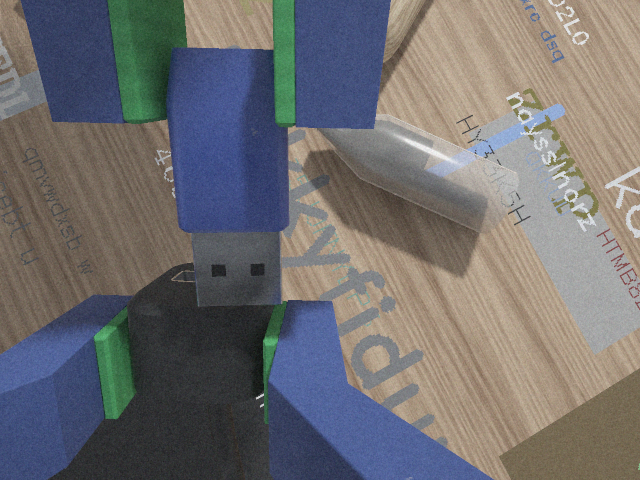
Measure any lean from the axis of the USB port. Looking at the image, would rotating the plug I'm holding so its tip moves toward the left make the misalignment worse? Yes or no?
No
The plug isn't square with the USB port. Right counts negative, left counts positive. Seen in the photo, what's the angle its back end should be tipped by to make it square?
-2°
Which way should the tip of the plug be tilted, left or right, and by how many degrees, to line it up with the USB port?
Left, 2 degrees
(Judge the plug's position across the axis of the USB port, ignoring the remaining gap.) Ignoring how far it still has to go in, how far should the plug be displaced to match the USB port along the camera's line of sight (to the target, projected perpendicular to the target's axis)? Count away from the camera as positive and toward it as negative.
+18.6 mm
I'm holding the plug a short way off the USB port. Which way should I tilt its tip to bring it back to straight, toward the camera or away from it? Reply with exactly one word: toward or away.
toward
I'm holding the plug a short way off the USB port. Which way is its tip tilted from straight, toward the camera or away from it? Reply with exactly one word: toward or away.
away
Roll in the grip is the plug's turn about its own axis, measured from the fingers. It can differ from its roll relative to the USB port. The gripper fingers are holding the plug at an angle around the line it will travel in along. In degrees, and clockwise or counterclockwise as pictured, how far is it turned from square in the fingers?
10 degrees, counterclockwise
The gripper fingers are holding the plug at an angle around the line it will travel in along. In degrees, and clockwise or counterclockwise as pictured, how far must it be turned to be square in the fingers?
10 degrees, clockwise
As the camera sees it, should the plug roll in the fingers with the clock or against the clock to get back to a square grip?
with the clock
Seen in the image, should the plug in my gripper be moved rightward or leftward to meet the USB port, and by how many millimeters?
Leftward, 4.9 mm
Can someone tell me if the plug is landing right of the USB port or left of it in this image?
It's landing right of it.
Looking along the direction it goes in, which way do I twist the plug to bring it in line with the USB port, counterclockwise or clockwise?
Twist it 10° clockwise.
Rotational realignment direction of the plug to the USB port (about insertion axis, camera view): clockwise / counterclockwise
clockwise
